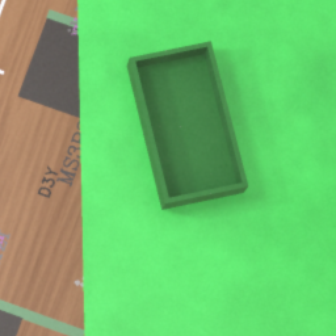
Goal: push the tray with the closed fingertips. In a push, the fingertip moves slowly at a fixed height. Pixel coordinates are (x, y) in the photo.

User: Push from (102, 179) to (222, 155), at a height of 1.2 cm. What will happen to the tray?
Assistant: It slides, and turns counterclockwise by about 50° (seen from above).
